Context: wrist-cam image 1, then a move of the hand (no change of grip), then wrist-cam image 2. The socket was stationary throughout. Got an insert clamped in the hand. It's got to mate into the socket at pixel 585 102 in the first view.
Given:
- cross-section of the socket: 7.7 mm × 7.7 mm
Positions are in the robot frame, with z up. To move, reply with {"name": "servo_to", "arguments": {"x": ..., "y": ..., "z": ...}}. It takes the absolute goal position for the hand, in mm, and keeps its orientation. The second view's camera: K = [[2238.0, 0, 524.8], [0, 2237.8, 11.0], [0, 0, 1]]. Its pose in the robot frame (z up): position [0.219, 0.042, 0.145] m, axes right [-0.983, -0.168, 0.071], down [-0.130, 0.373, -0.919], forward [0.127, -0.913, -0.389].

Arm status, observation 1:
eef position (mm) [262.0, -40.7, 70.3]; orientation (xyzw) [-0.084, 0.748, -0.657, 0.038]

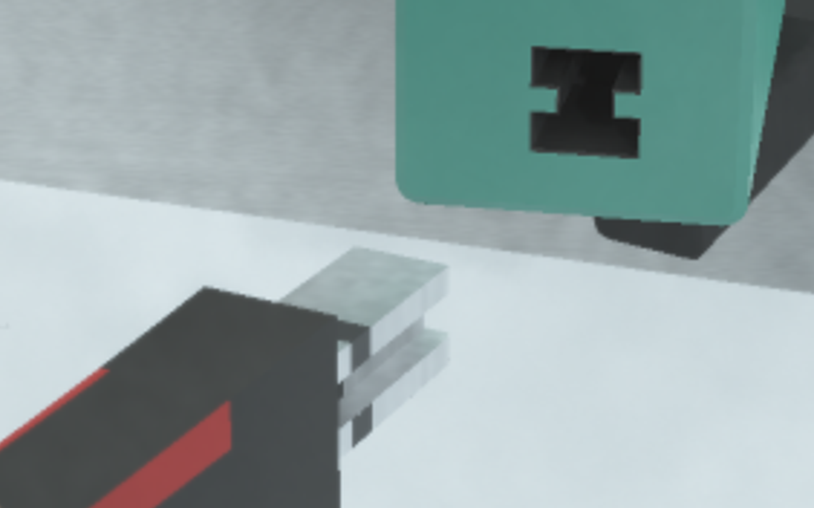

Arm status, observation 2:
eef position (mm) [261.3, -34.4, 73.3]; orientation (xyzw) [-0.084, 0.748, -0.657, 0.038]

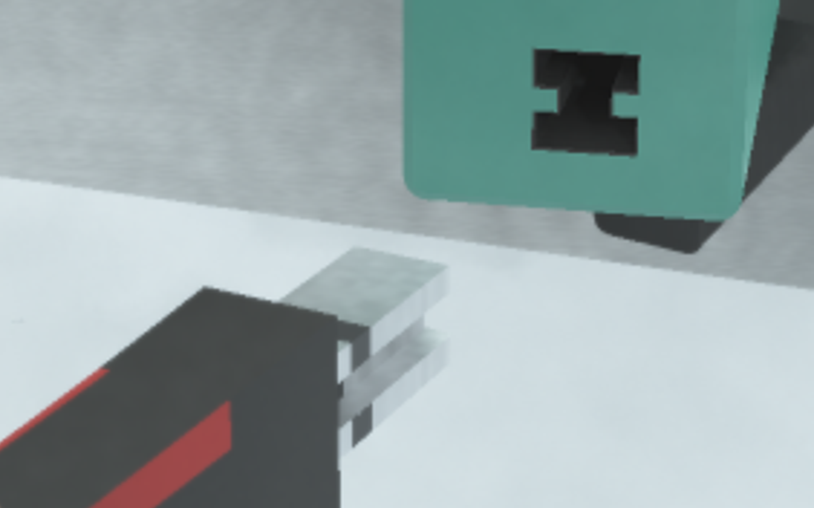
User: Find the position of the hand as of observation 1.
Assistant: [262.0, -40.7, 70.3]

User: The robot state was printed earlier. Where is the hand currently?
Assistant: [261.3, -34.4, 73.3]

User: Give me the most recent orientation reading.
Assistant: [-0.084, 0.748, -0.657, 0.038]
